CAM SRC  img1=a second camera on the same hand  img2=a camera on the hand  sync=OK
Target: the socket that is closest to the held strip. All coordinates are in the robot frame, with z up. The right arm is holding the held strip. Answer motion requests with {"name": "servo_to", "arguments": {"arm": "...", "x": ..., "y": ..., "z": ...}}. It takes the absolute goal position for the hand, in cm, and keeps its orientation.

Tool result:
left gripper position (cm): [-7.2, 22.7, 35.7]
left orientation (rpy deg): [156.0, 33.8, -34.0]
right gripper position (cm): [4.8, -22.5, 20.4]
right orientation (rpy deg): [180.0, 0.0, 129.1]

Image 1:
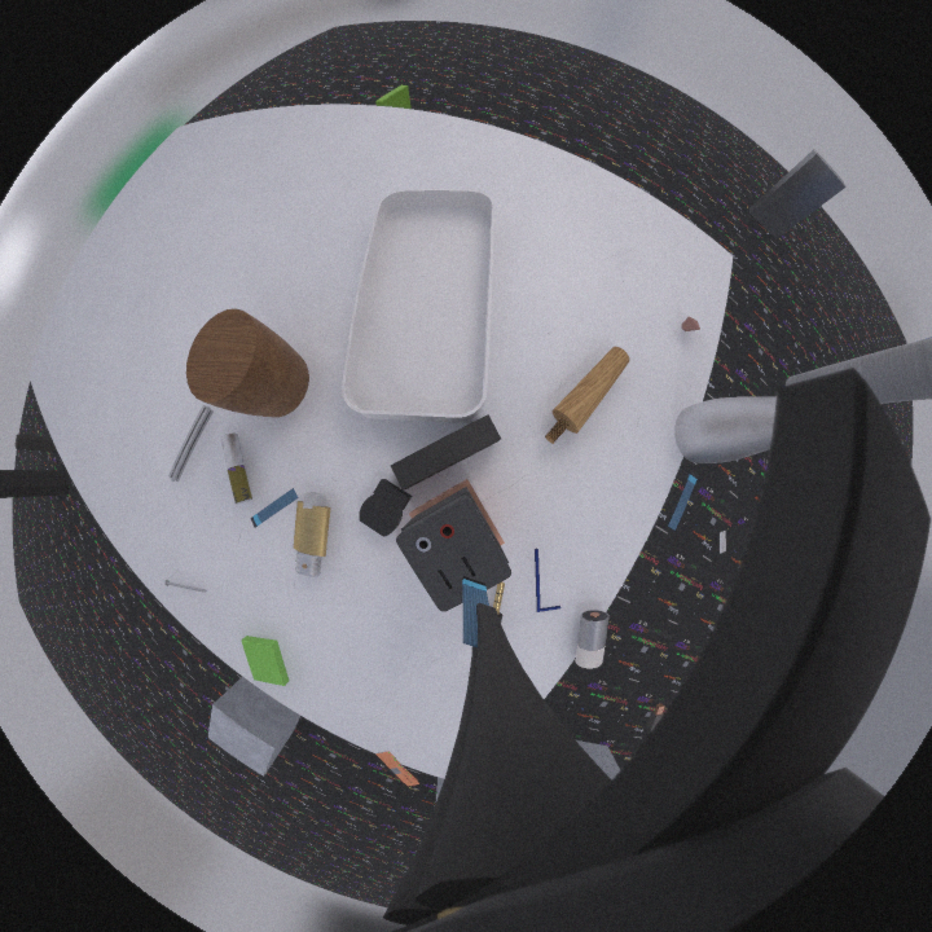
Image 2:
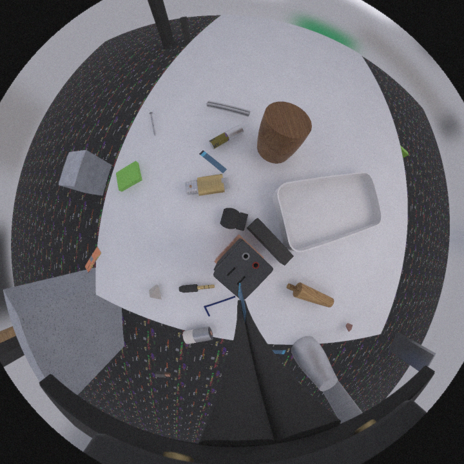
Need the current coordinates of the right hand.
[4.8, -22.5, 20.4]
